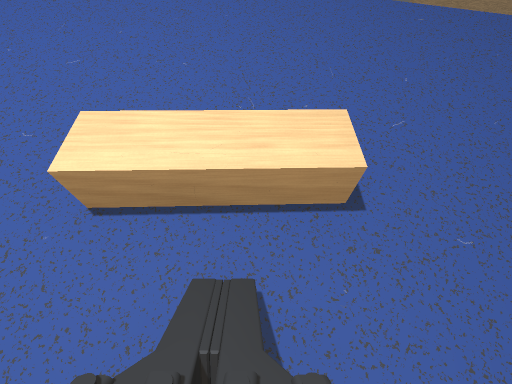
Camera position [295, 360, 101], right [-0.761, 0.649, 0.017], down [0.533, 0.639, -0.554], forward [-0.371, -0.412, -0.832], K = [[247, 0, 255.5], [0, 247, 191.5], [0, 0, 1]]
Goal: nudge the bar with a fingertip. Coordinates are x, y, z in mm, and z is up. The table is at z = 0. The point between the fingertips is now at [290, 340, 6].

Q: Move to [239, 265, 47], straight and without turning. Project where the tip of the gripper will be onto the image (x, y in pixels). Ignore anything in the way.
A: [208, 50]

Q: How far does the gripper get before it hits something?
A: About 40 mm

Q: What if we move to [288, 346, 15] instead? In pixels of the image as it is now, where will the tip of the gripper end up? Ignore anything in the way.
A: [238, 301]

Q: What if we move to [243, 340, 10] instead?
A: [315, 215]
